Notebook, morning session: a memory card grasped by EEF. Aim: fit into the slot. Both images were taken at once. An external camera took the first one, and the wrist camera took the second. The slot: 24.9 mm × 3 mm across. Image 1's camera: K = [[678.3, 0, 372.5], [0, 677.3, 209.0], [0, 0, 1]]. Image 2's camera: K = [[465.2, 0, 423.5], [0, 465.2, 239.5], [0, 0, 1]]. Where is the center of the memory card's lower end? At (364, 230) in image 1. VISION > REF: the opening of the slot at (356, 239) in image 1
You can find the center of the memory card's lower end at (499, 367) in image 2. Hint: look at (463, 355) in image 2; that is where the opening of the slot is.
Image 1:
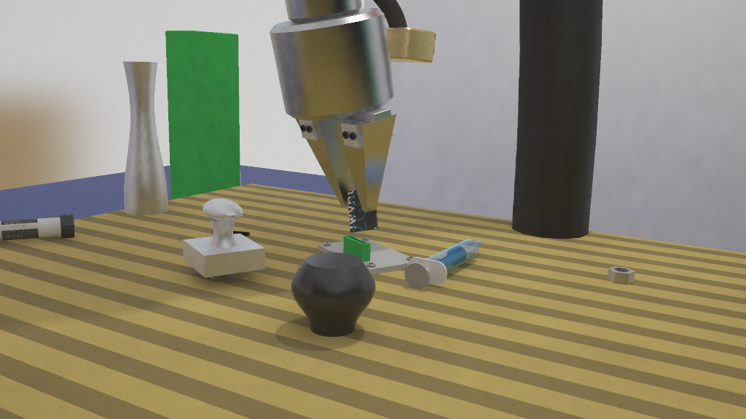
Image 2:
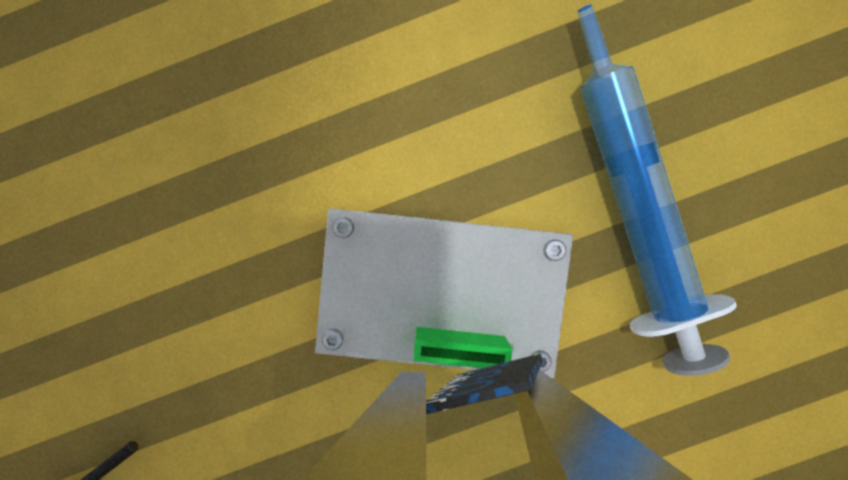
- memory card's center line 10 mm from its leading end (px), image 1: (363, 217)
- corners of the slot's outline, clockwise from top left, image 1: (346, 236), (350, 235), (367, 243), (363, 243)
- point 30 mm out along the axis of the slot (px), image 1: (357, 201)
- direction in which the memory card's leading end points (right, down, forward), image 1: [0.07, 0.99, -0.13]
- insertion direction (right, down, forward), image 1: [-0.03, 0.98, 0.21]
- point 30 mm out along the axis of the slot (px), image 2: (473, 397)
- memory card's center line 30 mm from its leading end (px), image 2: (475, 395)
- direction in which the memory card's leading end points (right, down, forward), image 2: [0.32, 0.06, 0.94]
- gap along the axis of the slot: 9.2 mm
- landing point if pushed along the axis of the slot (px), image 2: (494, 356)
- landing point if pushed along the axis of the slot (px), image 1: (363, 242)
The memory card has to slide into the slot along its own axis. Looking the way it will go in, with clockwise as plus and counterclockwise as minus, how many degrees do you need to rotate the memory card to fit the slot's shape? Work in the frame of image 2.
+25°
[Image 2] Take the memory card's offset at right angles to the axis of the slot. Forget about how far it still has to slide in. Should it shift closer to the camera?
Yes
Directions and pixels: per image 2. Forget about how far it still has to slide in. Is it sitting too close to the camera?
No
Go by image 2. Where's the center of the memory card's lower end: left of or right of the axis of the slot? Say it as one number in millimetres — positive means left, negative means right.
-8.5
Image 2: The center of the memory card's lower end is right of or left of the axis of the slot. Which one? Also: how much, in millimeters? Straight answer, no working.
right, 8.5 mm
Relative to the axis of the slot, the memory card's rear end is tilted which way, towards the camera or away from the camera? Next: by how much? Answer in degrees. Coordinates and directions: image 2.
towards, 14°
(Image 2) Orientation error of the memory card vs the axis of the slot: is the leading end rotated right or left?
right
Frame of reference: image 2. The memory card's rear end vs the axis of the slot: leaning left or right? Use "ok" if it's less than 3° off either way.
left
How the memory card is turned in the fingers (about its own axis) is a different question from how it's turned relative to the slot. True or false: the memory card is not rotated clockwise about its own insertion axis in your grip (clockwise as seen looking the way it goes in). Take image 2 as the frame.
True
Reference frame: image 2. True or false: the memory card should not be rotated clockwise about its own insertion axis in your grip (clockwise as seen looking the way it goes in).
False
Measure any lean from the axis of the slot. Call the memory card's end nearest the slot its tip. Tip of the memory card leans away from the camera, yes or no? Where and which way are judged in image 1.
No
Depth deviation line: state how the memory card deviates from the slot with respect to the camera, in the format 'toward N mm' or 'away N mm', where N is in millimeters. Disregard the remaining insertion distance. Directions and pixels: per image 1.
toward 7.5 mm
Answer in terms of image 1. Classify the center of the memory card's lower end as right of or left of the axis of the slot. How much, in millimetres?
right, 5.4 mm
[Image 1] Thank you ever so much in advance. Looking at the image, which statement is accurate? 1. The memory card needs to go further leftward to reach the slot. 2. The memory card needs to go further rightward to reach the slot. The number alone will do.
1
